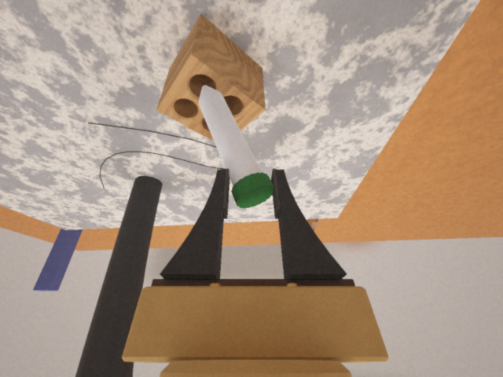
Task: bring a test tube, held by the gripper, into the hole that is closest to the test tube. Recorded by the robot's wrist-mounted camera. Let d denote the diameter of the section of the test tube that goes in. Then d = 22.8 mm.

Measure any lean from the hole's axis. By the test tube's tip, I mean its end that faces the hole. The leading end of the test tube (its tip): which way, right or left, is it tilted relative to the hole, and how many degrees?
Left, 21°

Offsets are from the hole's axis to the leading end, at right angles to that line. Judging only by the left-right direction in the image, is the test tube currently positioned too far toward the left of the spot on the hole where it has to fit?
No

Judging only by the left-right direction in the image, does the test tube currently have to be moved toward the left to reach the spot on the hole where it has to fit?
Yes

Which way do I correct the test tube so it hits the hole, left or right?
left

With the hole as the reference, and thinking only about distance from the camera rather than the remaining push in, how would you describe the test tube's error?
Closer to the camera than the target

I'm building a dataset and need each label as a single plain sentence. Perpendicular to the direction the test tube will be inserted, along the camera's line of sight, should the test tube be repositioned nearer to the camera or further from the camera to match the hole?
It should be repositioned further from the camera.
